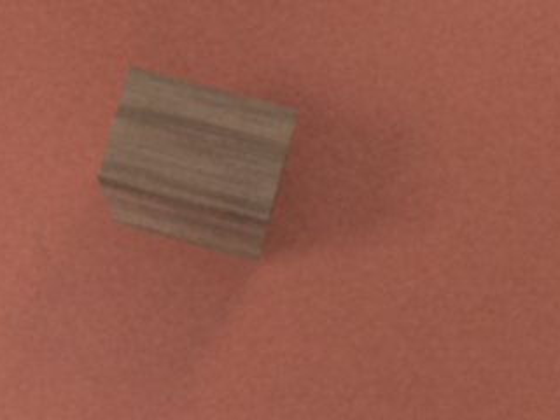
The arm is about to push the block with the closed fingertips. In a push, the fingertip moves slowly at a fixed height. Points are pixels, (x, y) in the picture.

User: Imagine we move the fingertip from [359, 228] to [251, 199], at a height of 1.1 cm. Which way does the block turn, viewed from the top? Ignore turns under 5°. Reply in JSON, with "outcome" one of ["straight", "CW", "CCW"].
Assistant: {"outcome": "straight"}
